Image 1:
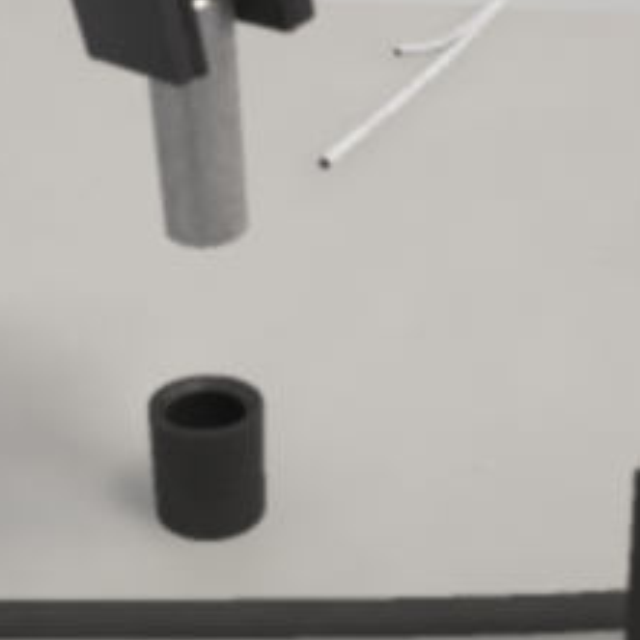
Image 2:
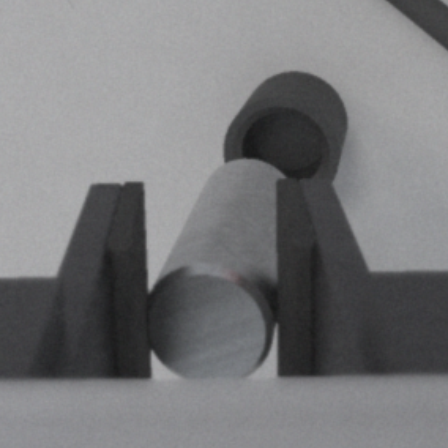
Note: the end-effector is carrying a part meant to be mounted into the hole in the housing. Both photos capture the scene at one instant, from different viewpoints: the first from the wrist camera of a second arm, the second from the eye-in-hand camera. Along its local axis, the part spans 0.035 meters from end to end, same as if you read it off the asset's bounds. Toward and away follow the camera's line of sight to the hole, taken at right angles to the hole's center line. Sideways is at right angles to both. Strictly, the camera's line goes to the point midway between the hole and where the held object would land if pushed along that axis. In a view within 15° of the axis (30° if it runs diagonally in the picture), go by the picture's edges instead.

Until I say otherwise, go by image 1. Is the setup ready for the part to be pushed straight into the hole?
Not yet. Tilt the part's back end 2° right and 2° away from the camera, pivoting on its leading end. Shift the part 1.6 mm left and 2.4 mm away from the camera. Then push it straight in.
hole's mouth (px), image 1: (205, 403)
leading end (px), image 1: (207, 232)
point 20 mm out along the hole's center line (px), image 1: (200, 297)
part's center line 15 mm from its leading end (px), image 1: (198, 137)
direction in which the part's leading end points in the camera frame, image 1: [0.07, 0.85, 0.53]
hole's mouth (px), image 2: (280, 154)
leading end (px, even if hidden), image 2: (248, 203)
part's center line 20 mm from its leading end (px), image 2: (228, 263)
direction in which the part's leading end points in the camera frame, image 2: [0.19, -0.21, 0.96]
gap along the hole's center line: 32.0 mm
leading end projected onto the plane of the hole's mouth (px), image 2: (280, 137)
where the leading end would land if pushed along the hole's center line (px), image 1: (215, 410)
